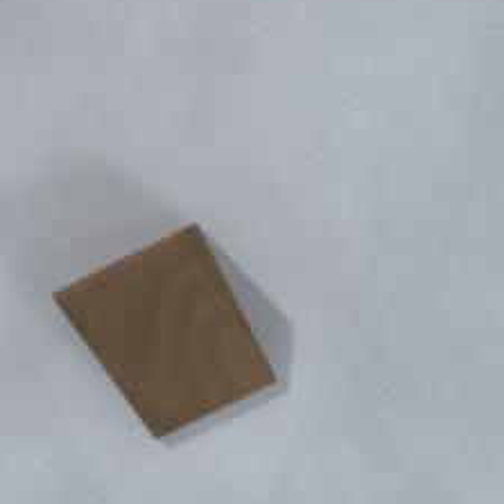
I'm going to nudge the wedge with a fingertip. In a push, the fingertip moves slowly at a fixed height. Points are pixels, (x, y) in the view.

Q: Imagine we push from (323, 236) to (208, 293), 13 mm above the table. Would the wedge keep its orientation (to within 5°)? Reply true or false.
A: true
